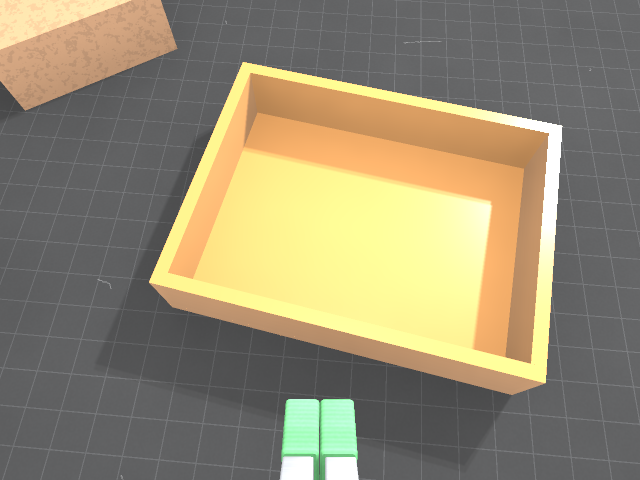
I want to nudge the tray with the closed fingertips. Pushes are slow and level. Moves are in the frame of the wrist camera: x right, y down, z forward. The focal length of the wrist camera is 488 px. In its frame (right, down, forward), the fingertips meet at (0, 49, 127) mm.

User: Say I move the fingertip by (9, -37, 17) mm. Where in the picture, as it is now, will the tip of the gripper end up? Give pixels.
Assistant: (348, 280)

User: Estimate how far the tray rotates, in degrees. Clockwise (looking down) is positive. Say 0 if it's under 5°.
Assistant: 0
